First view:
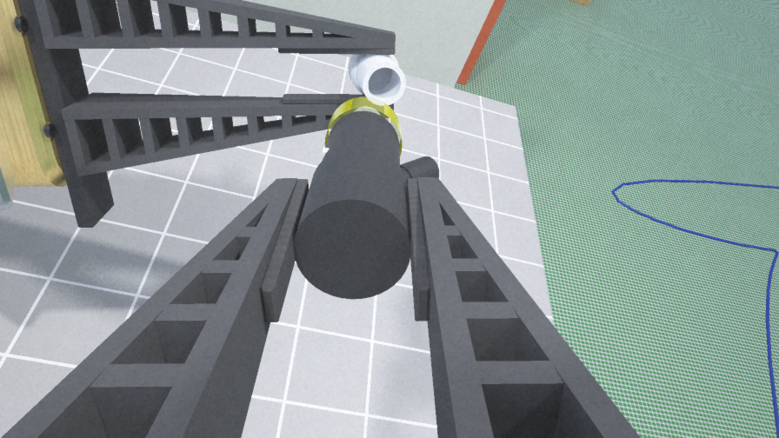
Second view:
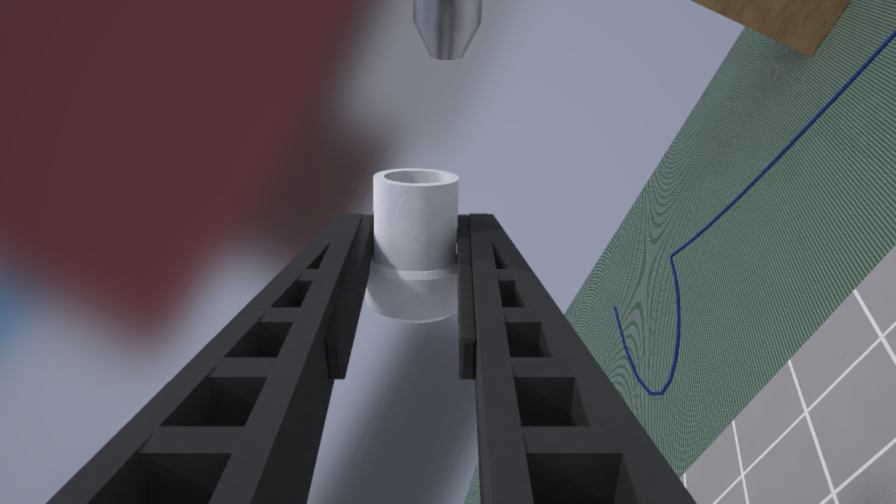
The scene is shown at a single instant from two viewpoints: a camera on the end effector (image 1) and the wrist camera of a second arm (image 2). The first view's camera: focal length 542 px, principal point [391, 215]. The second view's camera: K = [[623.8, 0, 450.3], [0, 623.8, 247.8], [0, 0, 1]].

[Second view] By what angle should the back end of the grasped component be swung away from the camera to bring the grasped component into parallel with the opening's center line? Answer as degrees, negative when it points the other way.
12
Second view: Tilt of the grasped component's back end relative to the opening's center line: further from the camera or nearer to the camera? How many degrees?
nearer, 12°
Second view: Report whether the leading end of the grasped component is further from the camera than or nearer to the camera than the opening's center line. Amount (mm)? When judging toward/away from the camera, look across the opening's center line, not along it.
nearer, 9.8 mm
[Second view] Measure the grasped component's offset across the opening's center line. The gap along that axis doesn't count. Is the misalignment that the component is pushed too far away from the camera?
No
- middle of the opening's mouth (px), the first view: [384, 84]
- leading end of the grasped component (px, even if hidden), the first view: [366, 117]
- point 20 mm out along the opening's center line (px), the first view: [397, 101]
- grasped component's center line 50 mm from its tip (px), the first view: [359, 187]
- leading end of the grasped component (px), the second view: [446, 56]
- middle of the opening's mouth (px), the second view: [416, 176]
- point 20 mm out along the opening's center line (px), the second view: [418, 55]
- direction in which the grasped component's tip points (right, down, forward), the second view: [-0.03, 0.86, 0.50]
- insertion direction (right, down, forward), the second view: [-0.03, 0.95, 0.31]
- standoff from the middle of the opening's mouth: 20.2 mm
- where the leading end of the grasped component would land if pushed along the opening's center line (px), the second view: [442, 189]
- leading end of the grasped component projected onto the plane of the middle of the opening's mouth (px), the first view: [355, 98]
